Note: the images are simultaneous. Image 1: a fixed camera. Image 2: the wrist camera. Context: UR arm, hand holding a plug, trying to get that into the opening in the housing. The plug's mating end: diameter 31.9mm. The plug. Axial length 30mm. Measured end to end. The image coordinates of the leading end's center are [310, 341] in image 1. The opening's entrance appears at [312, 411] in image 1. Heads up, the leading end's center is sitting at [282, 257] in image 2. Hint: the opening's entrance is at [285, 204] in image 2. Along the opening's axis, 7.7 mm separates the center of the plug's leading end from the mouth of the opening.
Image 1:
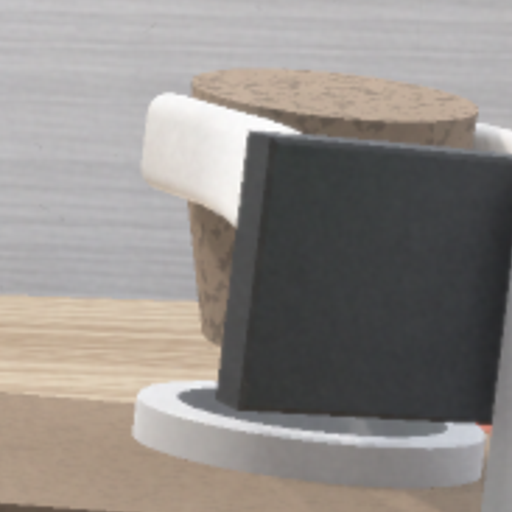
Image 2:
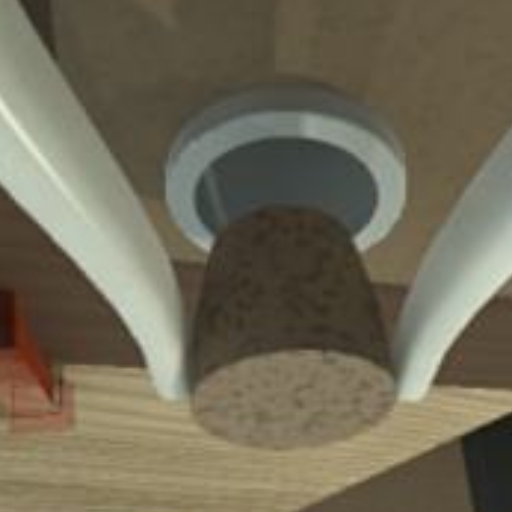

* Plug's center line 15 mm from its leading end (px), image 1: [323, 217]
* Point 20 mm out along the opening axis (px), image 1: [333, 243]
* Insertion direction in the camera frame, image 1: [-0.12, 0.99, 0.08]
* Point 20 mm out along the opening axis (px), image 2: [286, 306]
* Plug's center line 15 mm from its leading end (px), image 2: [287, 329]
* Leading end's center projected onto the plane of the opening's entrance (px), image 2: [282, 220]
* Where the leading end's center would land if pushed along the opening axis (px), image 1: [302, 405]
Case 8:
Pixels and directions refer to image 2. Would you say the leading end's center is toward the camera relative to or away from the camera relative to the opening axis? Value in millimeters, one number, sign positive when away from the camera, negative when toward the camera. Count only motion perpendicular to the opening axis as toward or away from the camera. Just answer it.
4.4
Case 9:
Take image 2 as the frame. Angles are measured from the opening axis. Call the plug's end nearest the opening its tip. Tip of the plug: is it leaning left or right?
Left.
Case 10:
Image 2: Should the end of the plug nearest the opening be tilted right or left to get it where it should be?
right
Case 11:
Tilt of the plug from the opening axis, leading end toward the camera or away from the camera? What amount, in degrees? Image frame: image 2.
5° away
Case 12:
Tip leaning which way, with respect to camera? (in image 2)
Away from the camera.
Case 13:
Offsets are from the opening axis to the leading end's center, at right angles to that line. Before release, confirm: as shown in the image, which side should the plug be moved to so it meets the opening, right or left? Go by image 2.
Right
